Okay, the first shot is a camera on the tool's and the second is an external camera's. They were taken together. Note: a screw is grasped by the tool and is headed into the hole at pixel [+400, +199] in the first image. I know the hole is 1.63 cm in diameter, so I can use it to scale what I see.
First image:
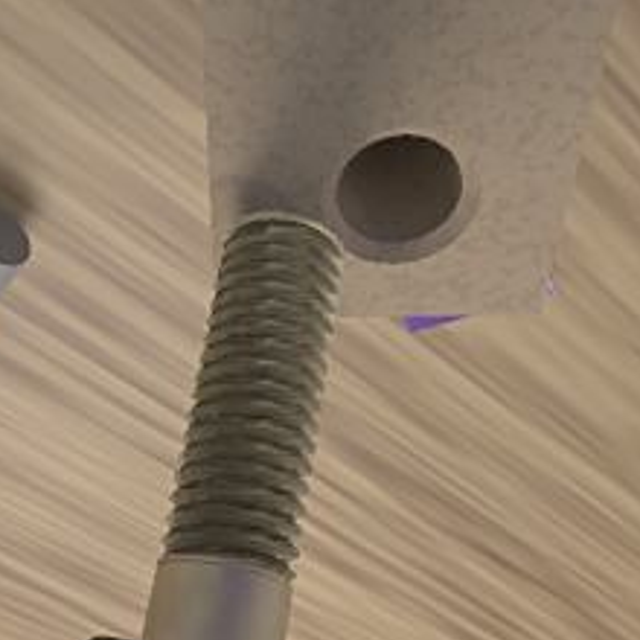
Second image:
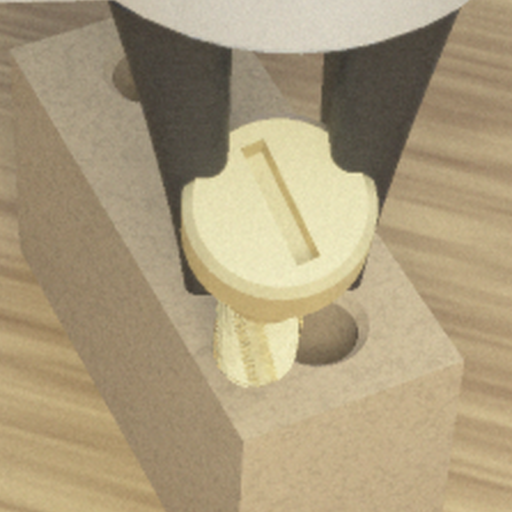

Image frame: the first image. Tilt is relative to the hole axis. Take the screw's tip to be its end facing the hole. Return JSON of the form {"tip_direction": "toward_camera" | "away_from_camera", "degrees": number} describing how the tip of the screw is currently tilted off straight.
{"tip_direction": "toward_camera", "degrees": 21.4}

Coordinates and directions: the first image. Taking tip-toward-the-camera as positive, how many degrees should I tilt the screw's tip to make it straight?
-21.4 degrees
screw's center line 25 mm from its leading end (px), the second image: (260,311)

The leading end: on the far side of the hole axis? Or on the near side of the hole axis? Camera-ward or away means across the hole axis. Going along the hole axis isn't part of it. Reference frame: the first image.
far side

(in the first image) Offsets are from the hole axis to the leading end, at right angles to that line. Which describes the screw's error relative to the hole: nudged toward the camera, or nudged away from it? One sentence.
It's nudged away from the camera.
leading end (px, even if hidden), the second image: (253,347)
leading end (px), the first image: (285,243)
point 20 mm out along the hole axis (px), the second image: (321,254)
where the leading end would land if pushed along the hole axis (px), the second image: (253,362)
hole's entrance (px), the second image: (315,324)
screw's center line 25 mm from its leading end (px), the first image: (253,419)
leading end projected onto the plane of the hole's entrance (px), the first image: (284,223)
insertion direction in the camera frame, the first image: [0.04, -0.70, 0.72]
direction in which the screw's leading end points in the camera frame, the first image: [0.19, -0.91, 0.37]

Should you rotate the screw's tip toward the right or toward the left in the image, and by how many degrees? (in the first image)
Toward the left, 12.9°

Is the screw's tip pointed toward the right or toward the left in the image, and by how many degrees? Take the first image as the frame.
Toward the right, 12.9°
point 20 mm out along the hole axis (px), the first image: (419,294)

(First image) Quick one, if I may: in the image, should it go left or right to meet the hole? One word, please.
right

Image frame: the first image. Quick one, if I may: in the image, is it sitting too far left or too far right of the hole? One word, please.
left
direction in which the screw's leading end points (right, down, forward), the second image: [-0.02, 0.30, 0.95]
